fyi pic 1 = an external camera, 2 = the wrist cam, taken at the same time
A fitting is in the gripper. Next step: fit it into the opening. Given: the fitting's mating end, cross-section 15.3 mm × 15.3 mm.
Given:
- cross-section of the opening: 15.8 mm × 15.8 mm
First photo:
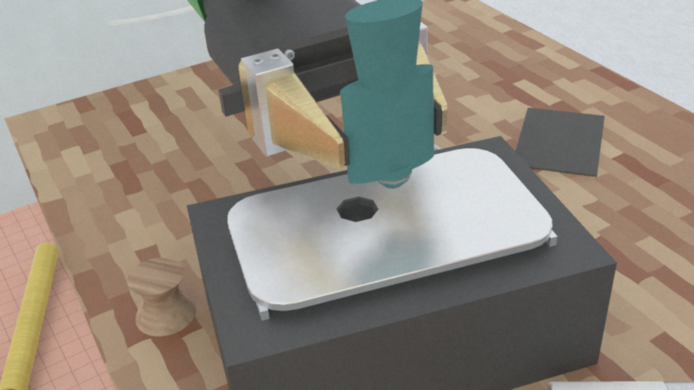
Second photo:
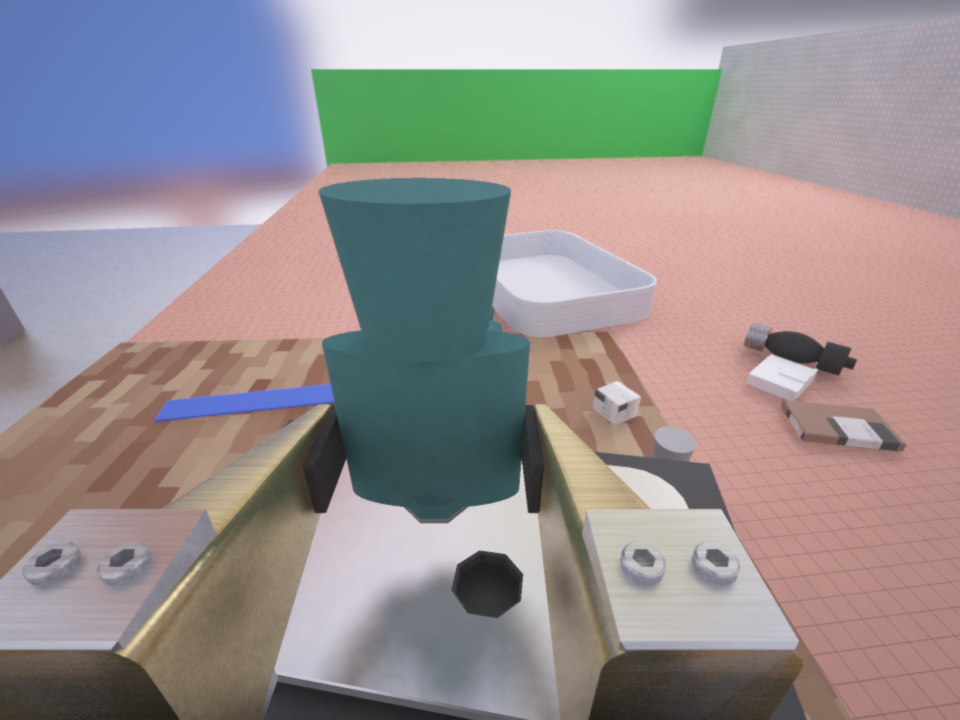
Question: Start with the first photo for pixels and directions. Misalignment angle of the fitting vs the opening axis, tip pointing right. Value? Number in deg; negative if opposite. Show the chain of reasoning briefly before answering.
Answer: Tip at (392,184)
50 mm back along its center line: (387,77)
If it were straight, that would be at (390,78)
The difference has a component of 2.4 px left
At about 2.59 px/mm, that's 2.4 / 2.59 = 0.9 mm
Its top leans asin(0.9 / 50) = 1° that way, so its tip points right
Answer: 1
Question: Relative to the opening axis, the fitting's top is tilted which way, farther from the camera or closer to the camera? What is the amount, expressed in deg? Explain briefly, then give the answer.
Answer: If it were straight, the fitting would be seen about 55° from end-on
It's seen about 56° from end-on
Its top leans 56 - 55 = 1° farther from the camera, so its tip points closer to the camera
Answer: farther, 1 deg
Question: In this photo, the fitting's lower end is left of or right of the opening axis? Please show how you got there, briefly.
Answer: Tip at (392,184), opening at (357,209)
Gap along the axis ≈ 14.7 mm
Pushed straight in, it lands at (393,211)
Its miss has a component of 36.0 px right
Scale that way ≈ 2.3 px/mm
Offset = 36.0 / 2.3 = 15.7 mm
Answer: right
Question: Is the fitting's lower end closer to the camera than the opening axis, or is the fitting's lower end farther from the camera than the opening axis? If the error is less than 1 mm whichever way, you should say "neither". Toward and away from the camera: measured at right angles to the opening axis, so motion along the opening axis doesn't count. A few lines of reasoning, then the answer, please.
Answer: The first photo: tip at (392,184), opening at (357,209)
The second photo: tip at (437,511), opening at (487,581)
Let g be the gap along the axis, d the offset away from the first photo's camera, and s the offset to the right in the first photo
s ≈ 15.7 mm
In the first photo it looks 9.6 mm out along the axis: 0.8 g + 0.6 d - 0.02 s = 9.6
In the second photo it looks 15.9 mm out along the axis: 0.54 g - 0.76 d + 0.36 s = 15.9
Solving: g = 14.7 mm, d = -3.1 mm
Answer: closer
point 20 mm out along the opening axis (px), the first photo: (355,171)
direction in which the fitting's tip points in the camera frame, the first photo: [0.07, 0.82, 0.57]
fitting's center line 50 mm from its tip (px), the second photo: (426,340)
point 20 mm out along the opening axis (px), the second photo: (488,529)
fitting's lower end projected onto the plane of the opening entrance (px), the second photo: (440,548)
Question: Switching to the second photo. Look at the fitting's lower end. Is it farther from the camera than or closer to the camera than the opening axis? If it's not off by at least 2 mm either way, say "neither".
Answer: farther
